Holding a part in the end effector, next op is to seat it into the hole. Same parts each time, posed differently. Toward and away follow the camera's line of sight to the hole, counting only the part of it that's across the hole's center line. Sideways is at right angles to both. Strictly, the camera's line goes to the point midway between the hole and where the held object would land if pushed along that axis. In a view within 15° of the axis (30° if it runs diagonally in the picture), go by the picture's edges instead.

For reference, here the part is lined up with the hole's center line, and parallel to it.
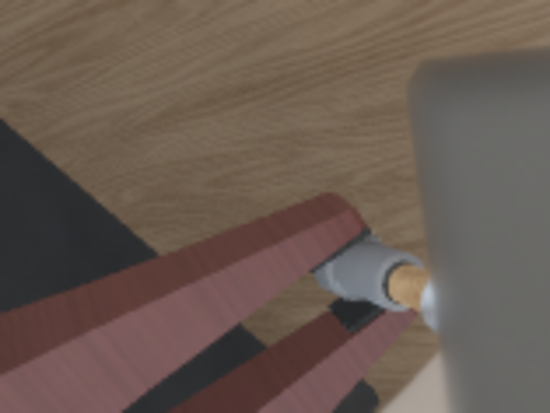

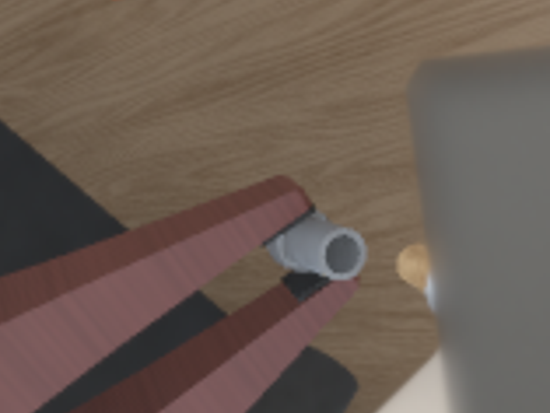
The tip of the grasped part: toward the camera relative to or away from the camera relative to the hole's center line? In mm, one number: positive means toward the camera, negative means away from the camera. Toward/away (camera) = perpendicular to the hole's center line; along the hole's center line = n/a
1.7
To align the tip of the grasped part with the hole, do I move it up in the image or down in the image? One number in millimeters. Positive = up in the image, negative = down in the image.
-3.3
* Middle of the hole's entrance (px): (342, 254)
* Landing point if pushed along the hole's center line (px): (341, 237)

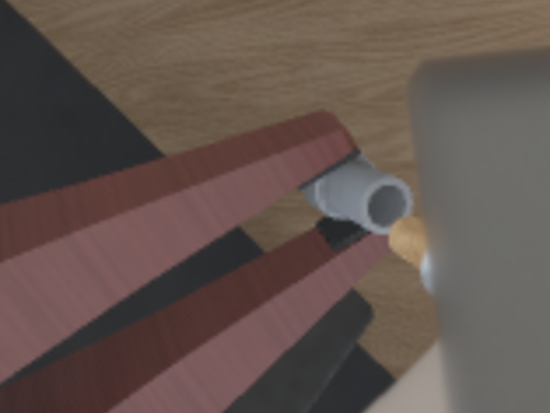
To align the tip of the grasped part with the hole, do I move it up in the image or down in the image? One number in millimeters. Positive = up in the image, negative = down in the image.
3.1
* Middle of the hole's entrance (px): (386, 205)
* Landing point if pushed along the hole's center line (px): (384, 223)

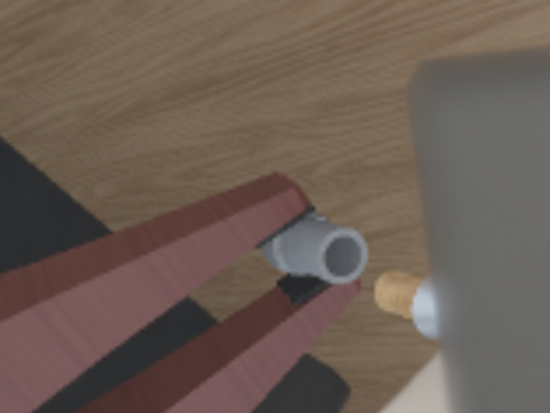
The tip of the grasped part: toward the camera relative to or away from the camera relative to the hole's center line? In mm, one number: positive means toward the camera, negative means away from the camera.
-1.7
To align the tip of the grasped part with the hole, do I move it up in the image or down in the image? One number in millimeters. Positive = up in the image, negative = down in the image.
2.9
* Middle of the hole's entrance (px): (342, 256)
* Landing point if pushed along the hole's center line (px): (344, 272)
